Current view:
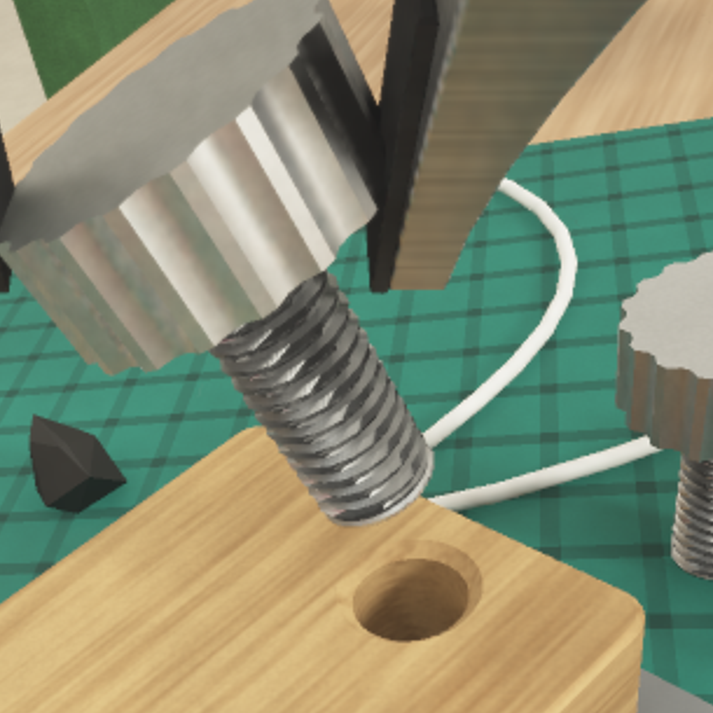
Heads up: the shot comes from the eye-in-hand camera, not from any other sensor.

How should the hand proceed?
Swing the held workpiece's rear end 18.1° right, pivoting on its lower end. Move the held workpiece 2 mm right and 1 mm away from the camera. Then slide it straight in.

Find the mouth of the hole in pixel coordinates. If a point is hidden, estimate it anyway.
(408, 588)

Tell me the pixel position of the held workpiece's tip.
(378, 485)

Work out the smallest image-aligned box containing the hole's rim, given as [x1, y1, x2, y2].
[350, 548, 468, 631]

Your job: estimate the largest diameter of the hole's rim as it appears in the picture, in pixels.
118 px

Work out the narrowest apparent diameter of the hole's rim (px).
81 px

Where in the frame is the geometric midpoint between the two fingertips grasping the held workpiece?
(190, 250)

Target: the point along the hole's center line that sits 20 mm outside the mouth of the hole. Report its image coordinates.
(391, 477)

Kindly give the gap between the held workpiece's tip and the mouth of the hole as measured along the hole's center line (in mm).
20 mm

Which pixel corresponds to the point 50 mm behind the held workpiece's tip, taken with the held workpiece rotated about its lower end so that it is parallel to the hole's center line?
(309, 59)

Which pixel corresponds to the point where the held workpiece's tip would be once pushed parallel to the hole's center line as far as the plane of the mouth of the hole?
(396, 594)

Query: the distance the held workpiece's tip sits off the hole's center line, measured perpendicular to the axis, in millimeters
2 mm
